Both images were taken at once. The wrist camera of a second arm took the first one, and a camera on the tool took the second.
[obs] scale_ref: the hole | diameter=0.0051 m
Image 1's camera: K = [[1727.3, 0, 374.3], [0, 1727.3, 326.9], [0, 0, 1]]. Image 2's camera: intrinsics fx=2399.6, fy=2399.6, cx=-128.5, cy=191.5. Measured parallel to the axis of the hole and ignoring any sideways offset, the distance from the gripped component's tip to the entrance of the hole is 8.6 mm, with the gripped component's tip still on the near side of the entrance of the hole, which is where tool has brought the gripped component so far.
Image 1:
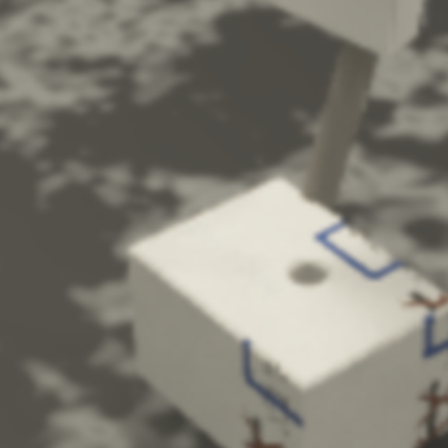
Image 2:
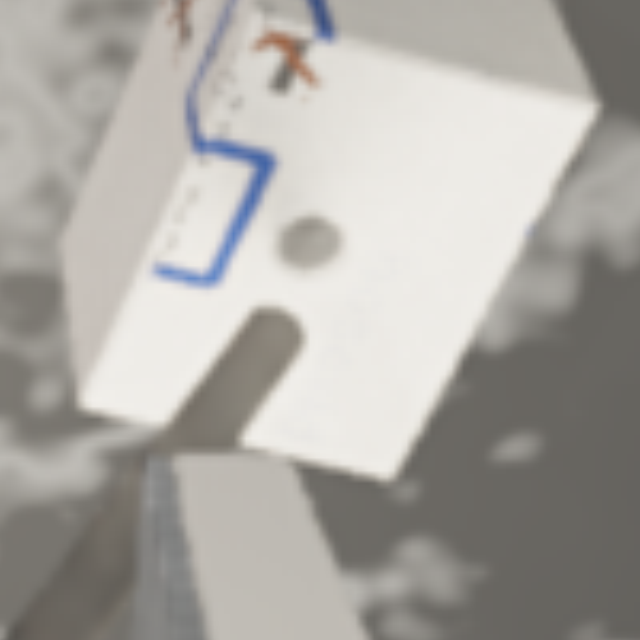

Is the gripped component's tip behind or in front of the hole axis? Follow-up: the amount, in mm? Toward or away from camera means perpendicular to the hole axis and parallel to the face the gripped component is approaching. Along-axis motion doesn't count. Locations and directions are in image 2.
0 mm
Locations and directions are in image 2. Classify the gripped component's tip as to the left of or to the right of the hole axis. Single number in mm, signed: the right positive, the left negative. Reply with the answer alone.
-4
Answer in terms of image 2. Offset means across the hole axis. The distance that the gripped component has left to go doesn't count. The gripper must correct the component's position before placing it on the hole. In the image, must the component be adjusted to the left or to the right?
To the right
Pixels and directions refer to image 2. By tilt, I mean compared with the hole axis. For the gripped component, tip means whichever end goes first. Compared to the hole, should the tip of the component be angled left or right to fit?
Left.
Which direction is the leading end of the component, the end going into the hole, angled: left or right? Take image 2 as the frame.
right
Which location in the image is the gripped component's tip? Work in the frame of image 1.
[316, 202]
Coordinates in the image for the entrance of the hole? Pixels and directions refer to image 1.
[308, 271]
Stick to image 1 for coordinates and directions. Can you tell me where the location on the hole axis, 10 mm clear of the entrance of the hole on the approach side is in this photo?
[308, 210]
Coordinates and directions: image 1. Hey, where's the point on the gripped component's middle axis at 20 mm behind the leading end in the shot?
[360, 54]
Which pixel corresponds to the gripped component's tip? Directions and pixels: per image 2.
[276, 331]
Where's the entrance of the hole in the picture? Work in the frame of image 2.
[311, 247]
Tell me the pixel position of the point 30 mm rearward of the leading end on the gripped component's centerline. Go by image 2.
[90, 586]
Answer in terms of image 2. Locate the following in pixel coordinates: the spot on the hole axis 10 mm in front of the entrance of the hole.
[332, 330]
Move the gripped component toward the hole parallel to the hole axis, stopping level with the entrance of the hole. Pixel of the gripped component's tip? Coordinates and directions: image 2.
[260, 260]
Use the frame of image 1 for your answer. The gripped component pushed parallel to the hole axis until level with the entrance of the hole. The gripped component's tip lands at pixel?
[315, 254]
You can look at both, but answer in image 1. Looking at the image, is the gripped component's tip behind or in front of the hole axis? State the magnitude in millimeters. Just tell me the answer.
Behind, 4 mm
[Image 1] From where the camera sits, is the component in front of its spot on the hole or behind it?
behind
